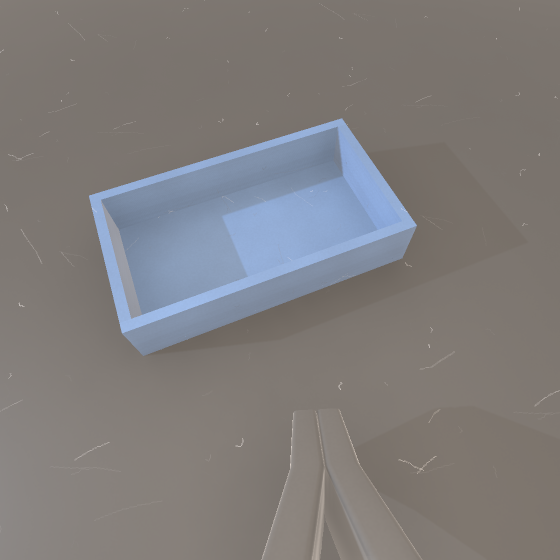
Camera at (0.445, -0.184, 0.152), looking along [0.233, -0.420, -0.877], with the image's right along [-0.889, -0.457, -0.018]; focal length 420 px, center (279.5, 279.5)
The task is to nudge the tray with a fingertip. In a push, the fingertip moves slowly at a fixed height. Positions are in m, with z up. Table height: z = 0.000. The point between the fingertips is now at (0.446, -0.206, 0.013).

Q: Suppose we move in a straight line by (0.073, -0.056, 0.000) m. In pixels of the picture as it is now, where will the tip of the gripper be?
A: (212, 223)

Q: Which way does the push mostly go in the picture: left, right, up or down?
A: up

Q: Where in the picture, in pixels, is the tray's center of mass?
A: (251, 233)

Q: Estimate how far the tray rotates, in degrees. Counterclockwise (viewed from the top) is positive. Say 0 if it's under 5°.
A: -30
